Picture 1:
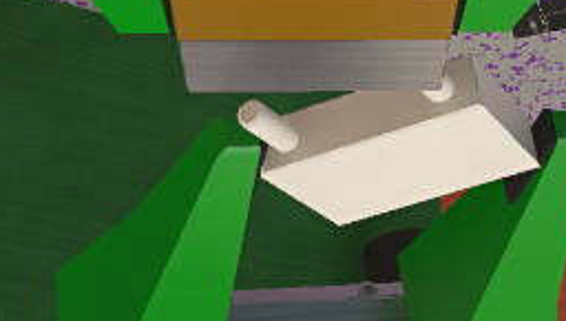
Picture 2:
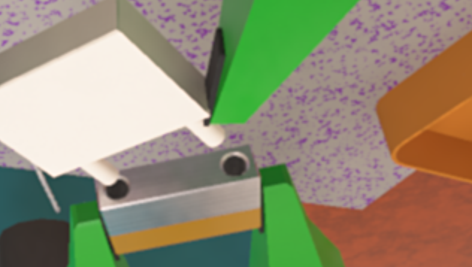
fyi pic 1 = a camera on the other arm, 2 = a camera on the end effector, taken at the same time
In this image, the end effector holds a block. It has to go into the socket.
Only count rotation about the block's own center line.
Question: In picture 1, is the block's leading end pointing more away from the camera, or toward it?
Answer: toward
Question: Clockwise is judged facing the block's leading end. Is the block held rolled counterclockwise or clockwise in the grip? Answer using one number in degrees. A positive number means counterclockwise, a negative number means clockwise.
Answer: +1
